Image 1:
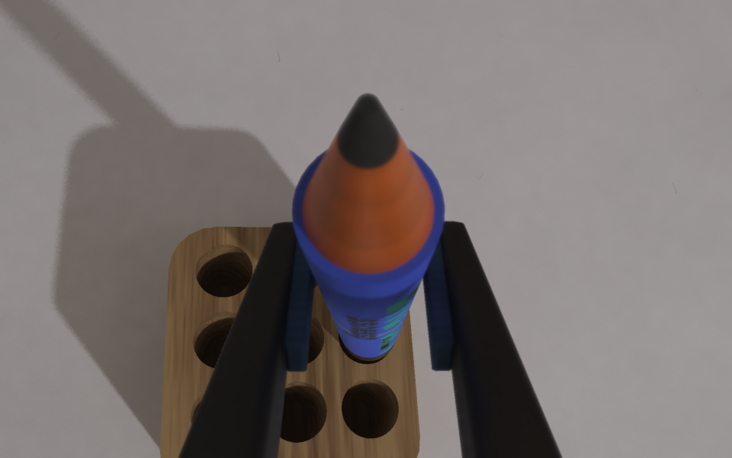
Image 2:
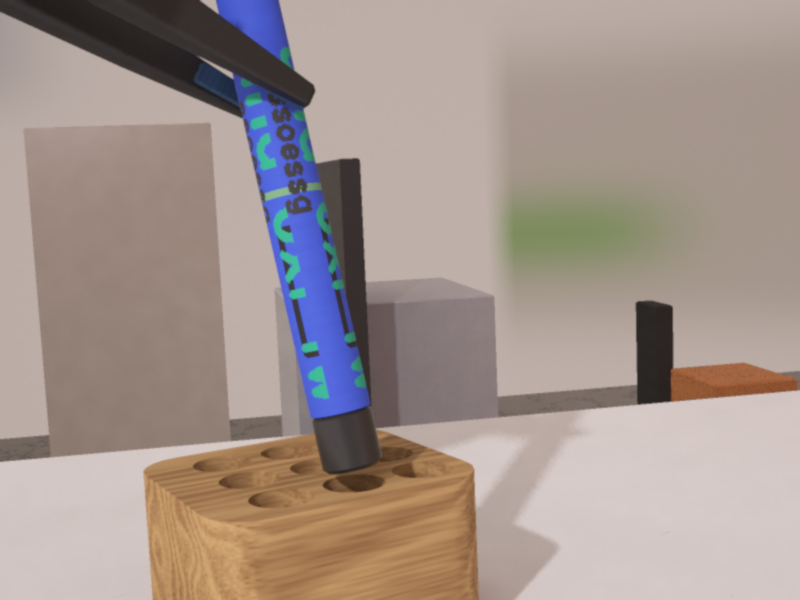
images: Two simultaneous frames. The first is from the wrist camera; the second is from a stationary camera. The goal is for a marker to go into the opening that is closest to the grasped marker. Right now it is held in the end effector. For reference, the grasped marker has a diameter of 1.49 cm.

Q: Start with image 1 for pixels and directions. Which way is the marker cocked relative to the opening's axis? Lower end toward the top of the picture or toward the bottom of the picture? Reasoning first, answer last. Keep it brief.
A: Lower end at [369, 333]
50 mm back along its center line: [369, 307]
If it were straight, that would be at [410, 280]
The difference has a component of 28.0 px toward the bottom of the picture
At about 4.85 px/mm, that's 28.0 / 4.85 = 5.8 mm
Its rear end leans asin(5.8 / 50) = 7° that way, so its lower end points toward the top of the picture
Answer: Up
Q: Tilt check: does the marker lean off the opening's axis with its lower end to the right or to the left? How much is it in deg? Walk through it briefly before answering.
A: Lower end at [369, 333]
50 mm back along its center line: [369, 307]
If it were straight, that would be at [410, 280]
The difference has a component of 41.2 px to the left
At about 4.92 px/mm, that's 41.2 / 4.92 = 8.4 mm
Its rear end leans asin(8.4 / 50) = 10° that way, so its lower end points to the right
Answer: Right, 10°
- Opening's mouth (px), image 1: [366, 336]
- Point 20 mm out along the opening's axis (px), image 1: [379, 319]
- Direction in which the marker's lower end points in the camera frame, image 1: [0.00, 0.26, 0.97]
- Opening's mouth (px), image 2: [354, 483]
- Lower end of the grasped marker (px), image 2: [353, 467]
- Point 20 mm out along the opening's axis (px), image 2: [350, 402]
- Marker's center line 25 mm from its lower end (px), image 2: [330, 367]
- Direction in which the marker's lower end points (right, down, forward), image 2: [0.22, 0.98, 0.02]
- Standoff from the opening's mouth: 4.1 mm
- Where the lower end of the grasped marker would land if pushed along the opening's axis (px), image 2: [354, 483]
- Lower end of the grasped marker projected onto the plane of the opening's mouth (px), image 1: [366, 336]
